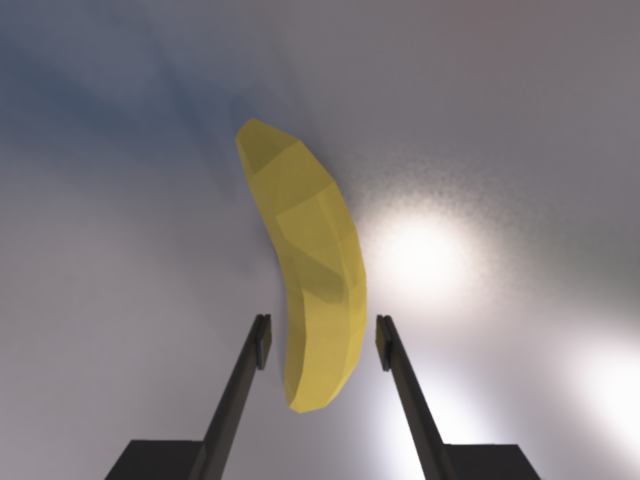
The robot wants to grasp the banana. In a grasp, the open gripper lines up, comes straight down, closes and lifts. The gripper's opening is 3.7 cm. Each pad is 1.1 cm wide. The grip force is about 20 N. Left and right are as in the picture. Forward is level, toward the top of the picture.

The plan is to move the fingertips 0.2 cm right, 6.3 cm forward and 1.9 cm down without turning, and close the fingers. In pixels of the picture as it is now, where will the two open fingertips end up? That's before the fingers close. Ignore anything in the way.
[278, 146] and [379, 146]

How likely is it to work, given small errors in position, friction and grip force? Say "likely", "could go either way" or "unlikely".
unlikely

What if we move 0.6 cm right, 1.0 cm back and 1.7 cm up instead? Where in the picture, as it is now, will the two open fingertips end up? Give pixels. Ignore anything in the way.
[283, 383] and [402, 384]

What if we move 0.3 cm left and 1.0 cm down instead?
[268, 315] and [364, 315]
